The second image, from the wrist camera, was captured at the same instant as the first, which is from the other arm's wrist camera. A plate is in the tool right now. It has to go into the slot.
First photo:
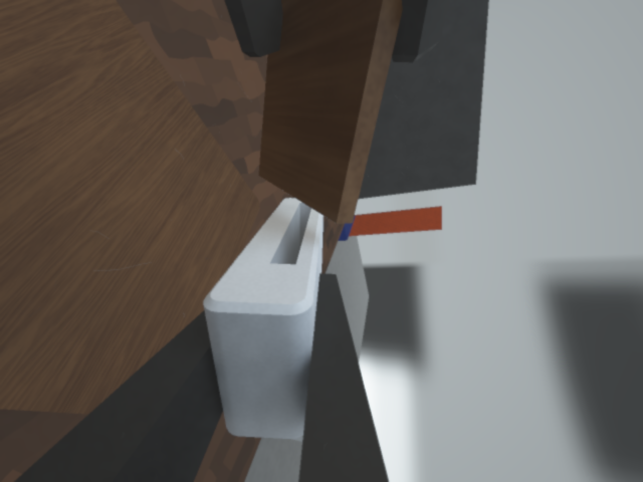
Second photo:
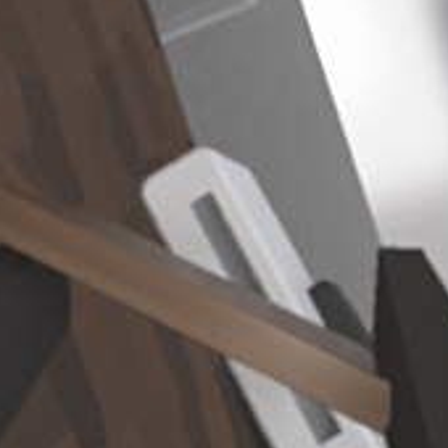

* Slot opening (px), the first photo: (298,223)
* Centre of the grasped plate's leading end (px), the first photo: (294,193)
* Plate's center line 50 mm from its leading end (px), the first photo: (315,32)
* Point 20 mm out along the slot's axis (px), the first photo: (298,167)
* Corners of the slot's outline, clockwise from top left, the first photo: (299,202), (313,203), (296,264), (269,263)
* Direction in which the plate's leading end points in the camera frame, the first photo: [-0.17, 0.91, 0.38]
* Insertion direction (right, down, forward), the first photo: [-0.03, 0.92, 0.38]
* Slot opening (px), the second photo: (263,313)
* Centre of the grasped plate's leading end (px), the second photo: (231,296)
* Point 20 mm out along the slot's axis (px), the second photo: (242,323)
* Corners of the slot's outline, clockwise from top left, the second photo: (188,203), (211,190), (343,432), (319,446)
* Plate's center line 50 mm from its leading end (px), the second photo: (186,296)
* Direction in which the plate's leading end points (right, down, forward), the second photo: [0.00, 0.21, 0.98]
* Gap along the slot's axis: 10 mm
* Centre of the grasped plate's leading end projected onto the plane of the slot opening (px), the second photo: (241,293)
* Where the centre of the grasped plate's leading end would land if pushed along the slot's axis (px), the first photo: (294,218)

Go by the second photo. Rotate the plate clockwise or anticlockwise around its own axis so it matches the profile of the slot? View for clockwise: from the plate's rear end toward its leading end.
Clockwise

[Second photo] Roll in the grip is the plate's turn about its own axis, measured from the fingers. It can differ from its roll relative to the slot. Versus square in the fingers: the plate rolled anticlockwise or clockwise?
Clockwise

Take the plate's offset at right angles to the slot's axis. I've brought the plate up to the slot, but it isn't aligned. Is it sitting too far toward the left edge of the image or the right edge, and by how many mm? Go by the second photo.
The left edge, 5 mm

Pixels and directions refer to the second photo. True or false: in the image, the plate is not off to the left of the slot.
False

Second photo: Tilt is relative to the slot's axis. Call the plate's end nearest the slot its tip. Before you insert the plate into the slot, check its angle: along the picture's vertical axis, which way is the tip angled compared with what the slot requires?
Down

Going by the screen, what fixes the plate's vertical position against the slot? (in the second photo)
Bring it lower

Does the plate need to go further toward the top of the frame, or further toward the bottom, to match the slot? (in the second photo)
Further toward the bottom

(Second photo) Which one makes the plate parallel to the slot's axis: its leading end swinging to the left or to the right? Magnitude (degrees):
Right, 7°
